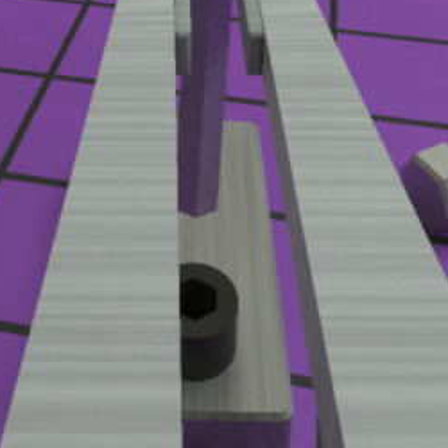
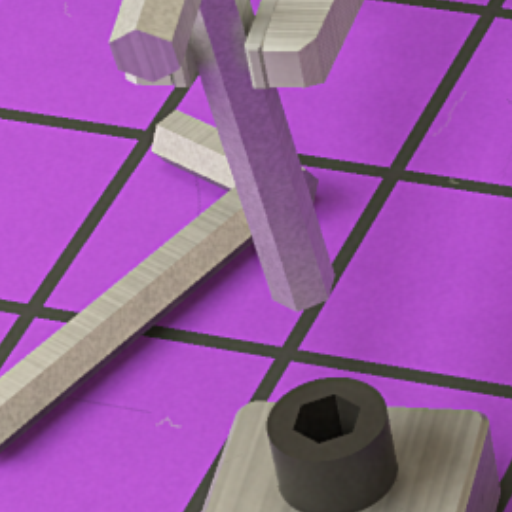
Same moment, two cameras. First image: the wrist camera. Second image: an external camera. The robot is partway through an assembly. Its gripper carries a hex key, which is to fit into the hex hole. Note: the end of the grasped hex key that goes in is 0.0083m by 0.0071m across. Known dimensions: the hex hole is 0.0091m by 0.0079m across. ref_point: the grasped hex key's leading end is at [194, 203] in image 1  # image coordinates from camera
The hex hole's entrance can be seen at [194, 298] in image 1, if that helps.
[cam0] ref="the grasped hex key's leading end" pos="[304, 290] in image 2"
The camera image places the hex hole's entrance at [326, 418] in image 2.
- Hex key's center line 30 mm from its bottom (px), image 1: [205, 39]
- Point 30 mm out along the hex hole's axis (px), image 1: [196, 159]
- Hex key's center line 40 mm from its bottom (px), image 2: [231, 60]
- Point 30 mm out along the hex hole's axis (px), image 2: [291, 241]
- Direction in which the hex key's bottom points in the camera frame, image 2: [0.13, 0.72, 0.68]
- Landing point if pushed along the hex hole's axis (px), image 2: [329, 415]
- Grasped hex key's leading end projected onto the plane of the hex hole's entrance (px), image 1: [192, 301]

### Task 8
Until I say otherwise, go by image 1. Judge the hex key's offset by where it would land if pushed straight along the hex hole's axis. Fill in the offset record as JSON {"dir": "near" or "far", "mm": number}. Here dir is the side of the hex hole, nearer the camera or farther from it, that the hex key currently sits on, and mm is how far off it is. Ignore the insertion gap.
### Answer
{"dir": "near", "mm": 1}

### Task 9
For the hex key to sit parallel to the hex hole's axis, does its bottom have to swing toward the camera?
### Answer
No

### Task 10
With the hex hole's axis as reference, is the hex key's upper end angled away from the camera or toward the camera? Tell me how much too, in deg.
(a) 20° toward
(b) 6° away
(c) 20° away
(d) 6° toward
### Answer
b

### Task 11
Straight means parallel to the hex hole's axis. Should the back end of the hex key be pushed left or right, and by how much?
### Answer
Left, 2°

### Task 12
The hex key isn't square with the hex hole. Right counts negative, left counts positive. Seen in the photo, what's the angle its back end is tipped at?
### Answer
-2°

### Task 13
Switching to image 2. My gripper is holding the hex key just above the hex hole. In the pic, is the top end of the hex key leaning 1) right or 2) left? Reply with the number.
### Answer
2
